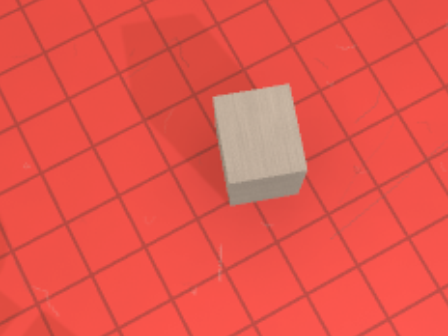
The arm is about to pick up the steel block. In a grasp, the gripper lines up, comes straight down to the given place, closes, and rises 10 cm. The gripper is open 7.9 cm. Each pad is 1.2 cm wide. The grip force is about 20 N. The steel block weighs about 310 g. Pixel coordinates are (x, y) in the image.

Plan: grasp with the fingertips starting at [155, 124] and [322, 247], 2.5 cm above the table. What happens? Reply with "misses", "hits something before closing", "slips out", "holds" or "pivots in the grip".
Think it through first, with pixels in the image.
Way in: clear.
The fingers overlap it by 1.6 cm from their tips.
They meet a corner or a slope.
That's too steep for friction to hold.
Answer: slips out
